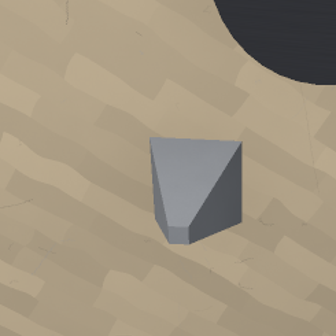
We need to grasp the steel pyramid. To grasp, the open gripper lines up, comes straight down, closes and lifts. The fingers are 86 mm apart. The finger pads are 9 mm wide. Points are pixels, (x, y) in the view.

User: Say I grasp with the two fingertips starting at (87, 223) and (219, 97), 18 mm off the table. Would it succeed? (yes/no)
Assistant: no
